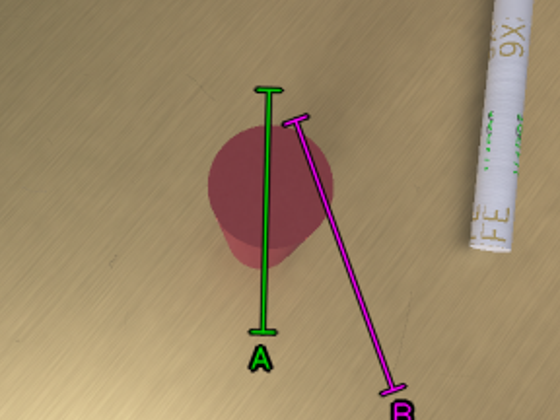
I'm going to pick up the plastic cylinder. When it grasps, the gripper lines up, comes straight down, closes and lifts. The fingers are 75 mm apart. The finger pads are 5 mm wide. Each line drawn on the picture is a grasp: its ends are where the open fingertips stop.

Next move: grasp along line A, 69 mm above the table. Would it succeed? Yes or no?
Yes
